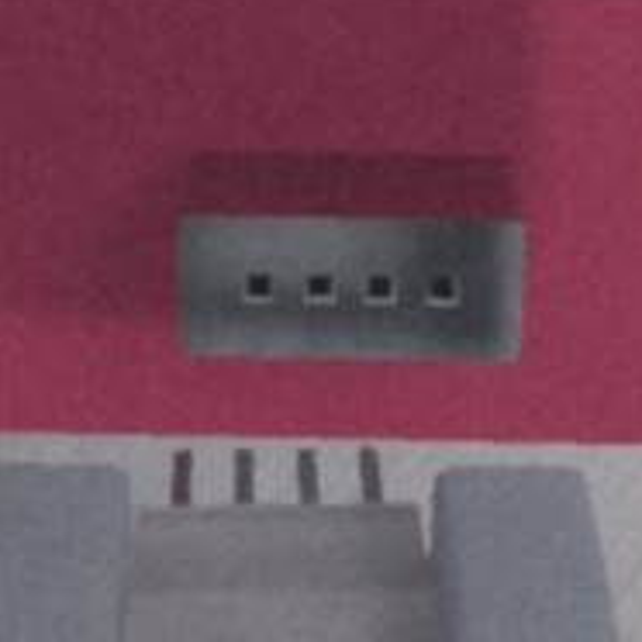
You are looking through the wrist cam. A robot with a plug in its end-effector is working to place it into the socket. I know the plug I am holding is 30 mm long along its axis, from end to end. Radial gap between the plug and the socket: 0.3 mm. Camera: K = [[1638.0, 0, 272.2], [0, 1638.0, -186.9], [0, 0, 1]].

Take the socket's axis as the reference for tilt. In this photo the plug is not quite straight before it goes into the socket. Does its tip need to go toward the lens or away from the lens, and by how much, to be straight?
Toward the lens, 4°

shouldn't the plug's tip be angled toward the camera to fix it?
yes

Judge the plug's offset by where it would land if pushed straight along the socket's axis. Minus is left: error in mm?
-5.8 mm

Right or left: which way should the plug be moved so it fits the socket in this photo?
right

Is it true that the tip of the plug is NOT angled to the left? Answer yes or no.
no

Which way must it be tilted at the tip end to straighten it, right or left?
right

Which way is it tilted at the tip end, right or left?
left

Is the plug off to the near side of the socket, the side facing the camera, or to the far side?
far

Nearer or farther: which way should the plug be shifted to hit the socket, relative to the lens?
Nearer

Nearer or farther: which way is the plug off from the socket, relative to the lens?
Farther
